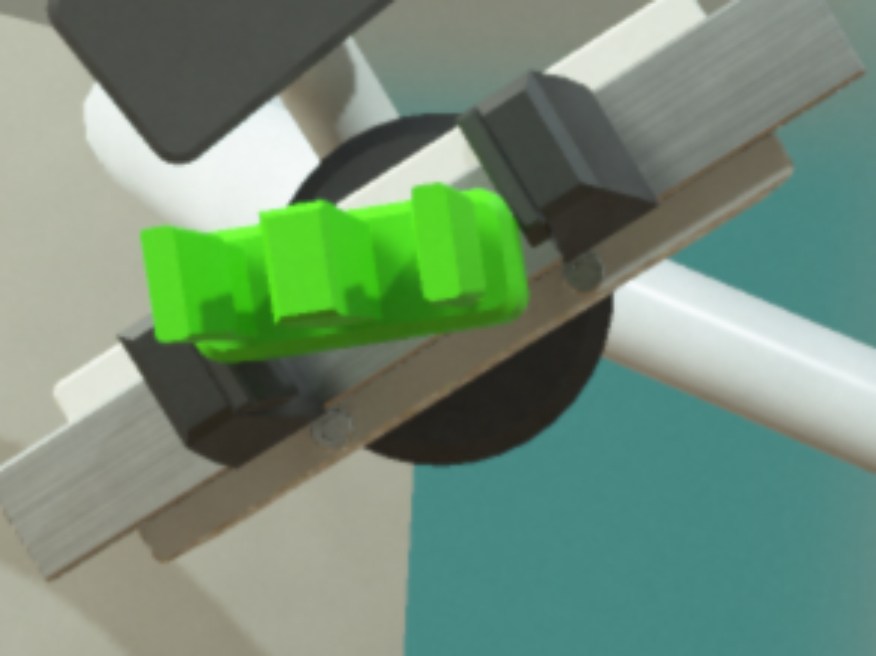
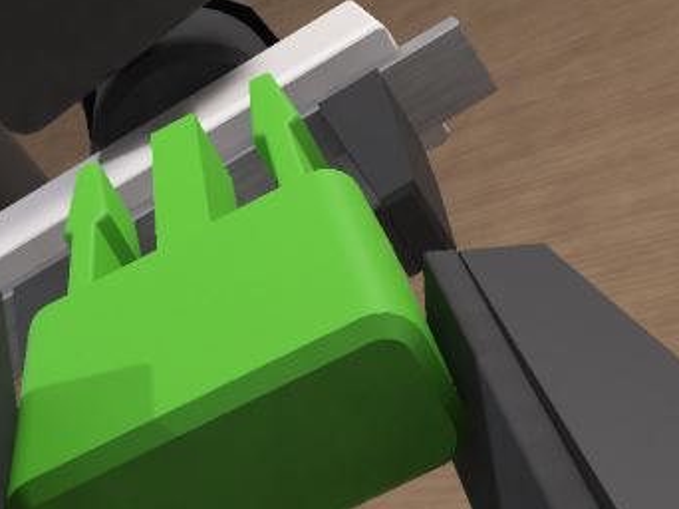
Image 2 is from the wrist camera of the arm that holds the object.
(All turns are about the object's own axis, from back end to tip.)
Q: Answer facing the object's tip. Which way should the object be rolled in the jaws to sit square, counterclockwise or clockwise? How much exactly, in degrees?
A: counterclockwise, 23 degrees
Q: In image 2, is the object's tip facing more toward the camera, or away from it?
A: away
